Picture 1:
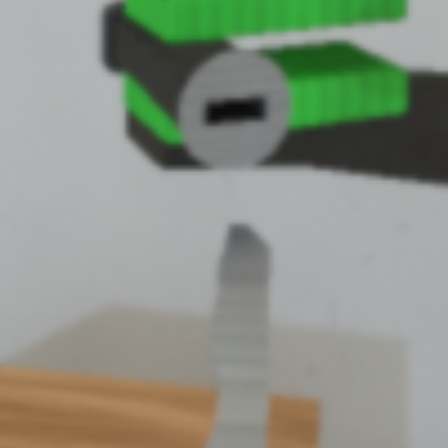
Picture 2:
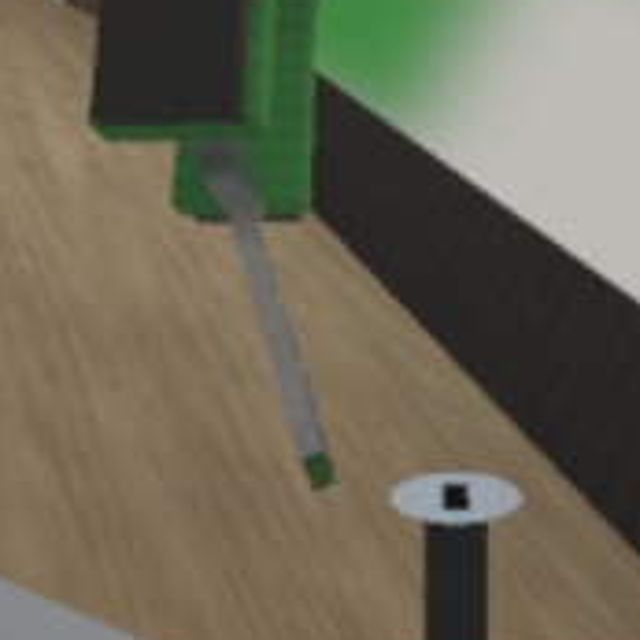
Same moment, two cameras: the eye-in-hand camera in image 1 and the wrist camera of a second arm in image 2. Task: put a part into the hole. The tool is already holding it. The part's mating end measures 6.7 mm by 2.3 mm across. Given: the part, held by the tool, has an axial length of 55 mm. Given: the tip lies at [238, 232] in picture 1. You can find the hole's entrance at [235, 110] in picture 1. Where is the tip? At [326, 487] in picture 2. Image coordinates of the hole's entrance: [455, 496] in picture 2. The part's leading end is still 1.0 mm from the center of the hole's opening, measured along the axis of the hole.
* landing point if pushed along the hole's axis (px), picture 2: [326, 497]
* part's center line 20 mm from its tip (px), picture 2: [266, 292]
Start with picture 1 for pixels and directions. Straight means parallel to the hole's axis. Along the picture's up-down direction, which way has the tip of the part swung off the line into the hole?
Upward
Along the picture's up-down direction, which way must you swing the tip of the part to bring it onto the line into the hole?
Downward
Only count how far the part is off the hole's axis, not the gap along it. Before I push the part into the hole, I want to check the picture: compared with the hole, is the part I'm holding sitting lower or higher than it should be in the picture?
lower
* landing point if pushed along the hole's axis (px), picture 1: [235, 228]
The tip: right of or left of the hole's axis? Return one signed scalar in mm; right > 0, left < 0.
0.0
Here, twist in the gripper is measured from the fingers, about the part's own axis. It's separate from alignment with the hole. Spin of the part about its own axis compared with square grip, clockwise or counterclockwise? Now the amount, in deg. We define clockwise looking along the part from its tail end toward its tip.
0 degrees
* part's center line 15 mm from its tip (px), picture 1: [233, 350]
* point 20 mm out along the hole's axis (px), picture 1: [309, 176]
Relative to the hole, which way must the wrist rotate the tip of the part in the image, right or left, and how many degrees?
Left, 21 degrees
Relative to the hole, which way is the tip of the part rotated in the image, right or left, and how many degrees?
Right, 21 degrees
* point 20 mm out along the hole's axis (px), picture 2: [455, 287]
